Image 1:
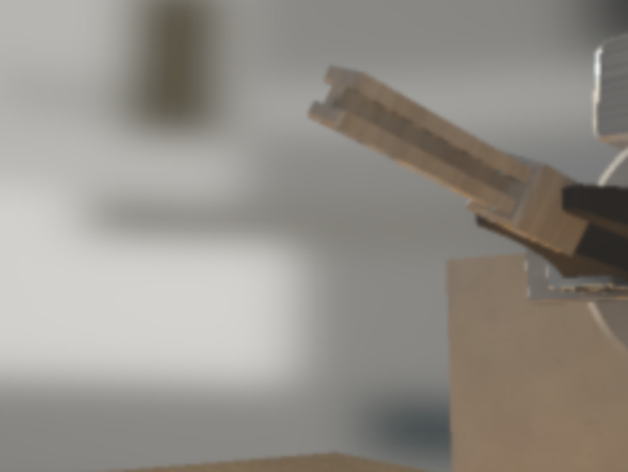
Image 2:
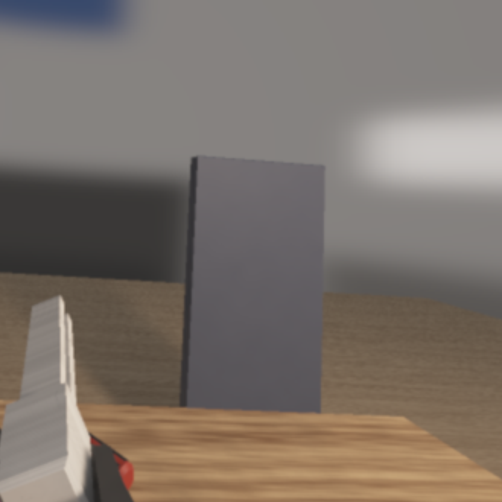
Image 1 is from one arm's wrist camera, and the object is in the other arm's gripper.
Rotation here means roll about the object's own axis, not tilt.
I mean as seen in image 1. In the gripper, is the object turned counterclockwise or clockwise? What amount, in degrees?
clockwise, 26 degrees

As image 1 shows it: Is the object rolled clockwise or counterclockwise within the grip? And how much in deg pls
clockwise, 26 degrees

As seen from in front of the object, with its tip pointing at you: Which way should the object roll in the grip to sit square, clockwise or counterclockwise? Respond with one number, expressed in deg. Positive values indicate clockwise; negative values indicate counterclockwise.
-26
